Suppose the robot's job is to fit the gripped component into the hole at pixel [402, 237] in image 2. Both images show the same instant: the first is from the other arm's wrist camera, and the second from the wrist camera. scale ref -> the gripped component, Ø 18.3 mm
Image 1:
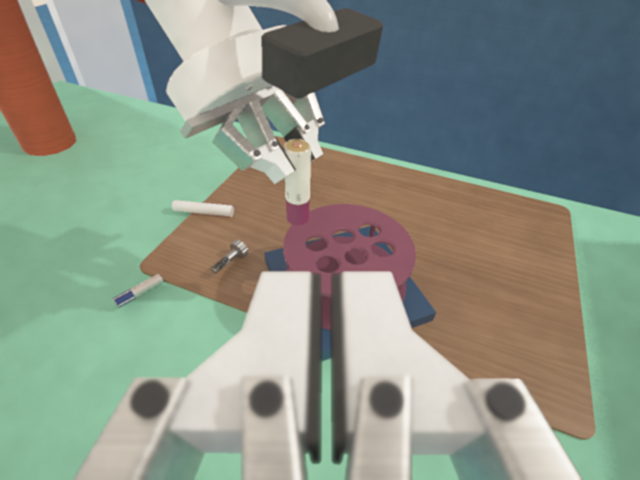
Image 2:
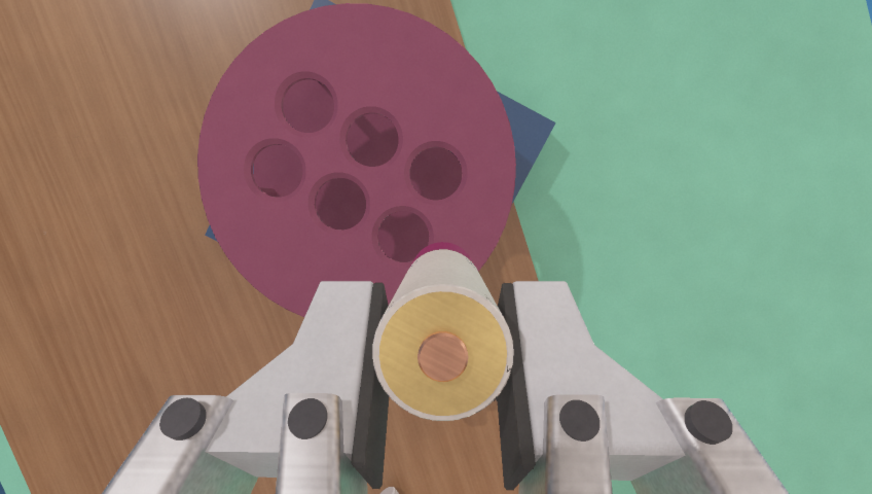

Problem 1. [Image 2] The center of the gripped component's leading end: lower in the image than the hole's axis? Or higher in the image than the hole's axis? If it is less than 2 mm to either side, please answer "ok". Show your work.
Tip at [442, 273], hole at [402, 237]
Gap along the axis ≈ 32.1 mm
Pushed straight in, it lands at [442, 259]
Its miss has a component of 22.3 px toward the bottom of the picture
Scale that way ≈ 2.74 px/mm
Offset = 22.3 / 2.74 = 8.1 mm
So: Lower
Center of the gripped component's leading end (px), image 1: [297, 218]
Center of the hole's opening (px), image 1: [316, 242]
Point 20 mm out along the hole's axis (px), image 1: [317, 224]
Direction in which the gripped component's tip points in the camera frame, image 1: [-0.04, 0.72, 0.70]
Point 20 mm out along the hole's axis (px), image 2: [396, 241]
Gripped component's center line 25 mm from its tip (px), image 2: [442, 291]
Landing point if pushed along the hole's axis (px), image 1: [298, 246]

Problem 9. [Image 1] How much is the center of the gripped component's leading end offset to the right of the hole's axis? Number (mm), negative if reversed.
-15.7

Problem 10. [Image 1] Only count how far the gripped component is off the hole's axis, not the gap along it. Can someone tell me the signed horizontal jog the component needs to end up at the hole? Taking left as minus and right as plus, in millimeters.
+15.7 mm
